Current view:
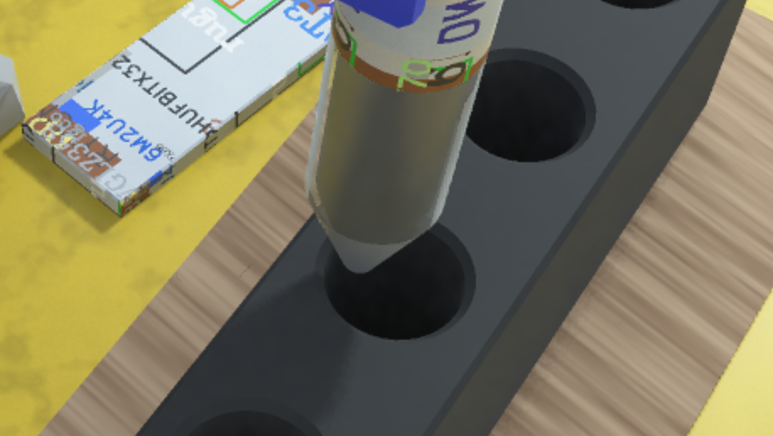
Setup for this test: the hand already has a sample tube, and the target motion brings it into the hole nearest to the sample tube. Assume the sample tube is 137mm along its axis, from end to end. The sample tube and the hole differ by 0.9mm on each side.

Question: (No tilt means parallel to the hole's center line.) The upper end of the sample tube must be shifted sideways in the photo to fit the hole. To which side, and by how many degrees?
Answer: Left, 2°
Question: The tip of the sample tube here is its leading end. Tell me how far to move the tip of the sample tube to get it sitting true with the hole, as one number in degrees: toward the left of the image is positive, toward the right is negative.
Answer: -2°
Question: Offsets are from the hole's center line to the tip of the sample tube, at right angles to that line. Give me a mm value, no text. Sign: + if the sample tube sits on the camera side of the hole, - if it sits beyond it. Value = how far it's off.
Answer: -1.5
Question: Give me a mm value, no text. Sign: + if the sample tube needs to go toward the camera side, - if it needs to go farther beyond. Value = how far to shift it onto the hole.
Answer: 1.5
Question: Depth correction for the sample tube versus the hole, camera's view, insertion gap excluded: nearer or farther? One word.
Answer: nearer
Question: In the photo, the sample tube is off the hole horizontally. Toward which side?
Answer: The left side
